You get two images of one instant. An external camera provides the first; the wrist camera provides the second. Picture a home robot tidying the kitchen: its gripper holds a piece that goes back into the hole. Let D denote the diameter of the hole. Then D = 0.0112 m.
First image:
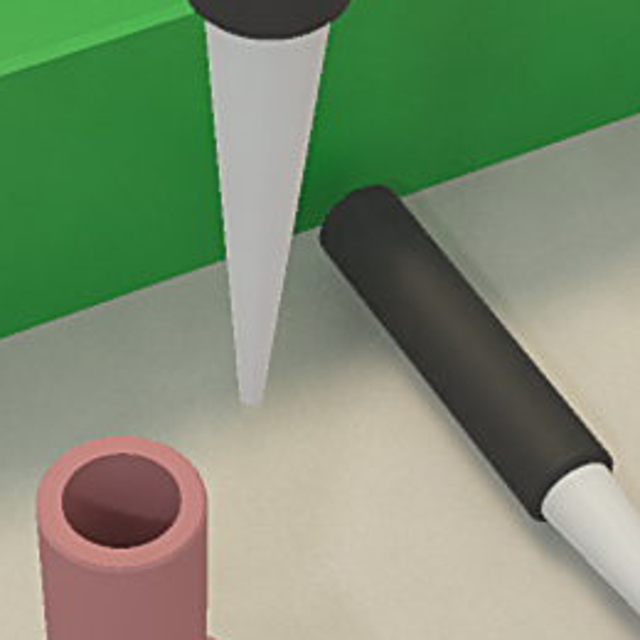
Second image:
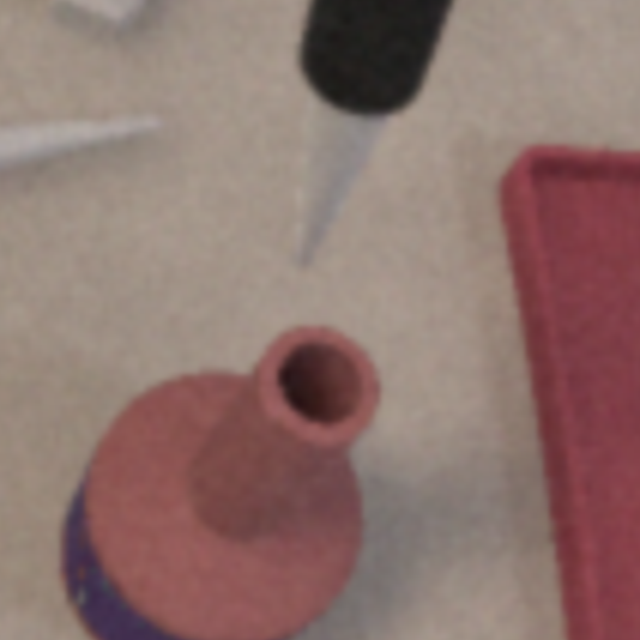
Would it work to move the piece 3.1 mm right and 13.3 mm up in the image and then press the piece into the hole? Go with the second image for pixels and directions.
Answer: Not yet. That move goes the wrong way. Swing the piece's top 6 degrees right and 3 degrees down in the image, pivoting on its bottom. Shift the piece 3.1 mm right and 13.3 mm down in the image. Then guide it straight in.
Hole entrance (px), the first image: [121, 500]
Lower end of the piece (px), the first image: [251, 397]
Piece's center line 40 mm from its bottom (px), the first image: [266, 33]
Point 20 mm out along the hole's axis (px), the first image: [115, 359]
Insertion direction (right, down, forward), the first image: [0.04, 0.62, 0.78]
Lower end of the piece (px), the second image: [301, 261]
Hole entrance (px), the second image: [320, 382]
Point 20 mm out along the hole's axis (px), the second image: [367, 320]
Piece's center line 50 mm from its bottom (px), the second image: [371, 31]
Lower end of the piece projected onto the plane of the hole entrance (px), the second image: [288, 284]
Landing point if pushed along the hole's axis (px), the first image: [249, 444]
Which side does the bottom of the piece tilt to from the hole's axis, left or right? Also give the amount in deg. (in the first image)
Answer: Left, 1 degree
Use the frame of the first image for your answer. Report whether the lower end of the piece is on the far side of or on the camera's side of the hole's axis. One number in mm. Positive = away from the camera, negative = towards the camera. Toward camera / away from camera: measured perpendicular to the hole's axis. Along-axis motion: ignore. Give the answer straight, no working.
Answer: 6.5
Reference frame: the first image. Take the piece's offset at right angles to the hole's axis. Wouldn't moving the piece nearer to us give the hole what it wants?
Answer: Yes
